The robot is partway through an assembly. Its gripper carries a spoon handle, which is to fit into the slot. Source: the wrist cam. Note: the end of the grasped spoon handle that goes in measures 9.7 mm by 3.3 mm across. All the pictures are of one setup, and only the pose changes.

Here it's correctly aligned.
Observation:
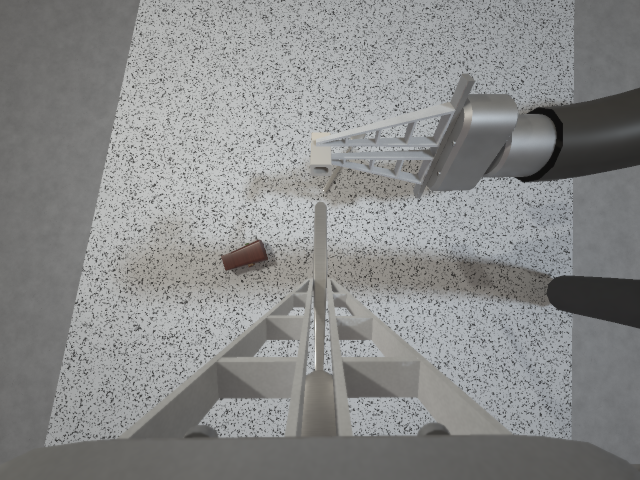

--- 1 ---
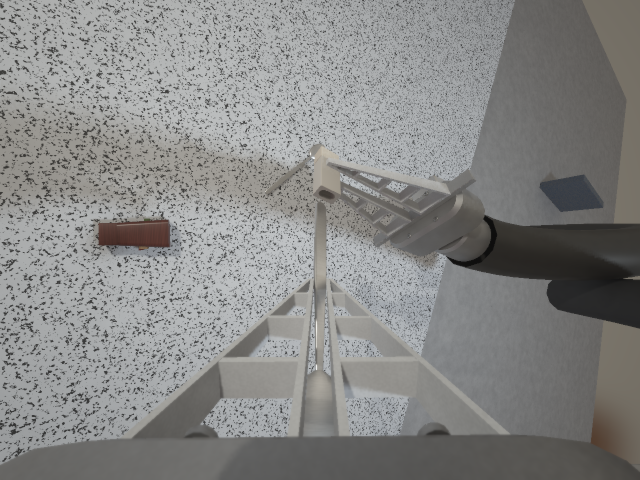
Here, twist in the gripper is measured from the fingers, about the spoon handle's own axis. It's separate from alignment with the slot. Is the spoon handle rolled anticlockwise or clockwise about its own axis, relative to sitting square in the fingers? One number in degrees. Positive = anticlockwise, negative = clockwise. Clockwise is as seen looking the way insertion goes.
-31
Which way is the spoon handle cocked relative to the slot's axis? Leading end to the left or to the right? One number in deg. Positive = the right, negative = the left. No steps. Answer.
0
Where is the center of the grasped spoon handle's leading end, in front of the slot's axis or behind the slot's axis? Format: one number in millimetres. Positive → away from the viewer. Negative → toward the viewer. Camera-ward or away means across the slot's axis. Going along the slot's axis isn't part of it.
+8
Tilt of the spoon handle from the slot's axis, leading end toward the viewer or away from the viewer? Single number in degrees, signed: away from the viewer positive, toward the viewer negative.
0
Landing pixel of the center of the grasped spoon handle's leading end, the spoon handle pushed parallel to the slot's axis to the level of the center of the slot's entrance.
[320, 202]

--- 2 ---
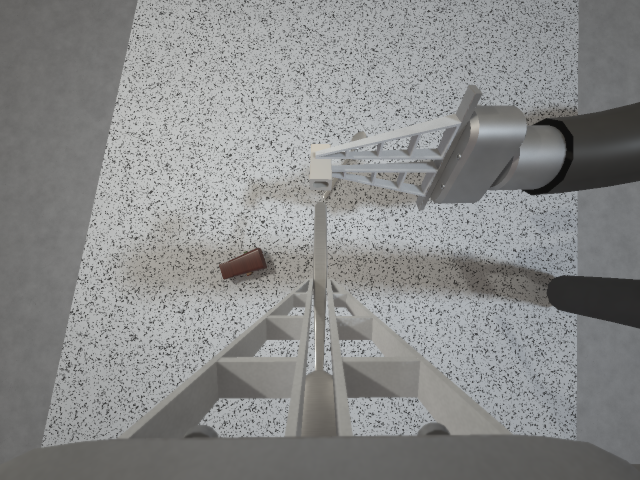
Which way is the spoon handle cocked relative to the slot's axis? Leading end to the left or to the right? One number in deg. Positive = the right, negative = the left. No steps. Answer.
0
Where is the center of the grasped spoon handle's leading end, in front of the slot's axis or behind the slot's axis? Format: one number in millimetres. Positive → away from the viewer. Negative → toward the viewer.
-1
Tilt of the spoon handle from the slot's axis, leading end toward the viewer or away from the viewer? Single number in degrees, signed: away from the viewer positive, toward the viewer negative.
0
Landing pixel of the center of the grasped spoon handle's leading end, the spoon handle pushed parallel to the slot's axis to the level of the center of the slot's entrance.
[320, 183]

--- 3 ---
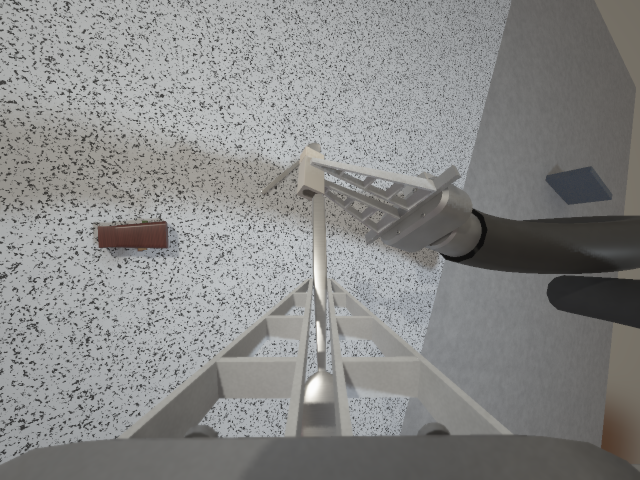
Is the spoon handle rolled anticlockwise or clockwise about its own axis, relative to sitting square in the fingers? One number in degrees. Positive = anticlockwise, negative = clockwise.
0
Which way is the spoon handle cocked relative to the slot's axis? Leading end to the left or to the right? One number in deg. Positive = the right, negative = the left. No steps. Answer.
-2
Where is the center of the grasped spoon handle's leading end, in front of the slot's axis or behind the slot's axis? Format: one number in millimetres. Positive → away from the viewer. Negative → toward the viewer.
-5
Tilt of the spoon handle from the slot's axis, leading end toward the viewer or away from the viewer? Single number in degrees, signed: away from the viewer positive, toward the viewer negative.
-8
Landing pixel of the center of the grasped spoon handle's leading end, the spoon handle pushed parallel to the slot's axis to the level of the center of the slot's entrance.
[318, 189]
